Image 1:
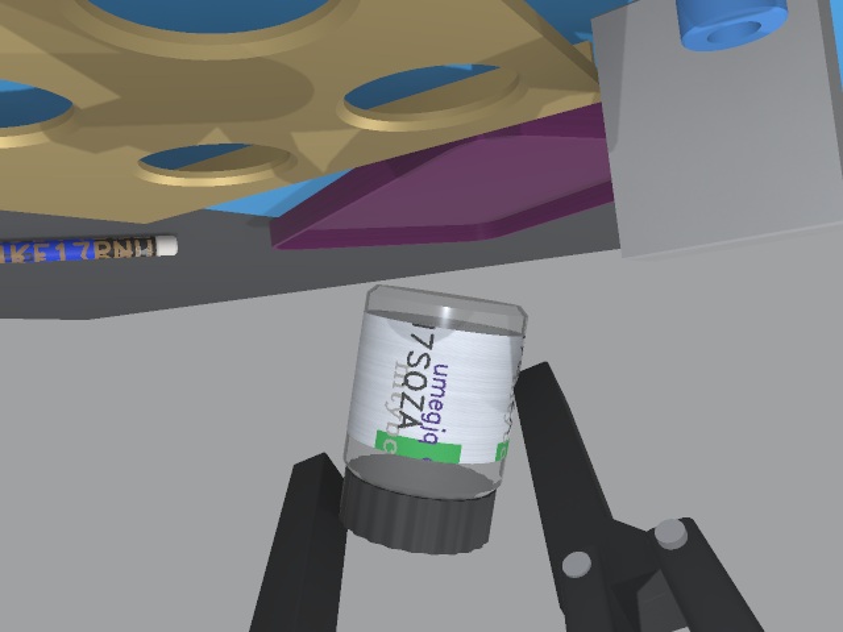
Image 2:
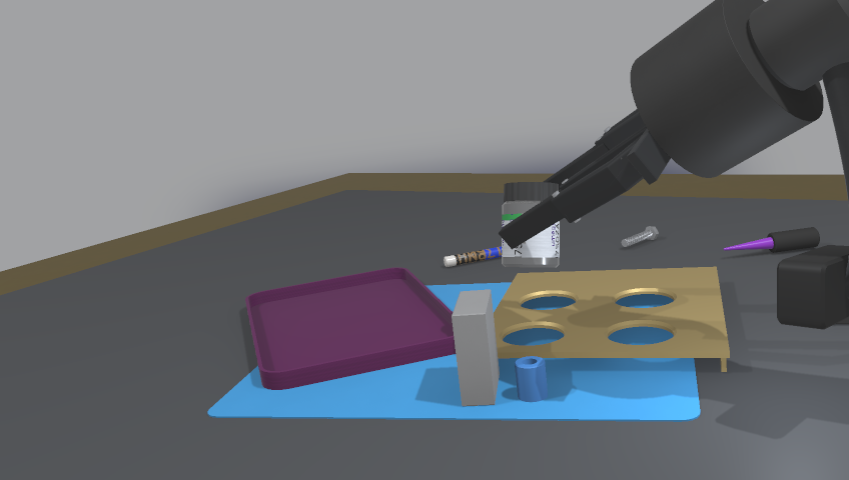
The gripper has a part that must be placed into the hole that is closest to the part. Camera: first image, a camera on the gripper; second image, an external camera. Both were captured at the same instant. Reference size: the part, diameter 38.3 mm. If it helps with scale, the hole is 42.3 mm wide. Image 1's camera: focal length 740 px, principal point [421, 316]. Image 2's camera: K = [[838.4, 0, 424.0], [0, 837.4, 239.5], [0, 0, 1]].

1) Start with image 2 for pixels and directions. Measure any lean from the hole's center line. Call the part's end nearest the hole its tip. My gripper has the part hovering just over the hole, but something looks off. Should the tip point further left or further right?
Further right.
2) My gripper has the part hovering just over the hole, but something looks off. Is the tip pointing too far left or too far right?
Too far left.
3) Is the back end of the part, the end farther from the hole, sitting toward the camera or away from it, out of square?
Away from it
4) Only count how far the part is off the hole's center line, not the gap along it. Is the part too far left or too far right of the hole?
right
